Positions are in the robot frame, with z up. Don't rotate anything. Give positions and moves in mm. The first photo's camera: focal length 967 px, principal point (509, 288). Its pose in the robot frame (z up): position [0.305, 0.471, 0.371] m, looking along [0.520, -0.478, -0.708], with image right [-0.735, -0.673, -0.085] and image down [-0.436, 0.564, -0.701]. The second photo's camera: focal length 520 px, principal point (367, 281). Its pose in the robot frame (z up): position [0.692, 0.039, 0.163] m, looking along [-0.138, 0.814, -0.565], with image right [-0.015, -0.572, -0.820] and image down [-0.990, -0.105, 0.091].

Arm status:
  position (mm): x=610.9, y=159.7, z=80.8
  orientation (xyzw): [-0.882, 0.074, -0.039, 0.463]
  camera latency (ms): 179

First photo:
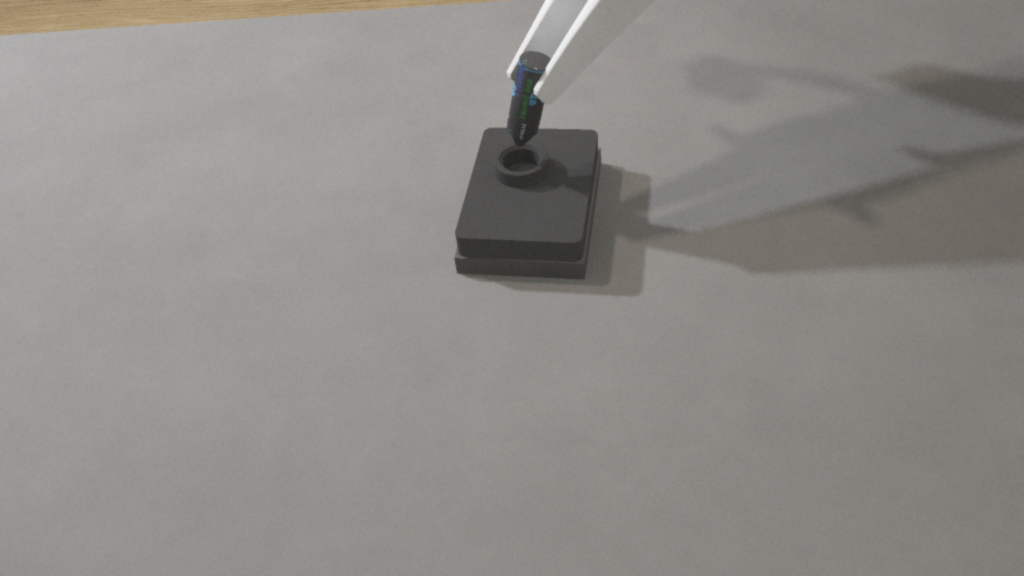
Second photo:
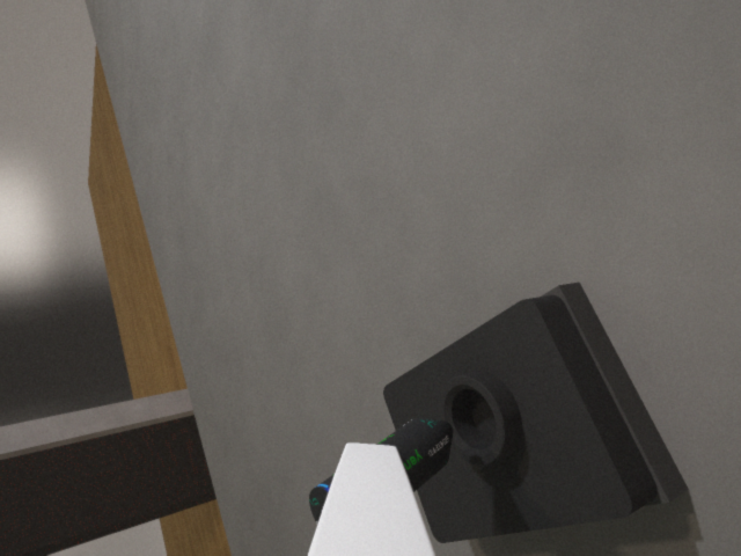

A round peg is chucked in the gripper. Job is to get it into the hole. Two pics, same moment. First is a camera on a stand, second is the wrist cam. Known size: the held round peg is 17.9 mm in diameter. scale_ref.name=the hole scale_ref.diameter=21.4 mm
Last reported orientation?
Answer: [-0.882, 0.074, -0.039, 0.463]
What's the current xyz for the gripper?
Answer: x=610.9, y=159.7, z=80.8
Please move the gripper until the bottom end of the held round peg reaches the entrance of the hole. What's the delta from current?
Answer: x=0.2, y=-0.2, z=-10.5
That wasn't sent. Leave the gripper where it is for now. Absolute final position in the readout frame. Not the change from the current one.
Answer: x=610.9, y=159.7, z=80.8
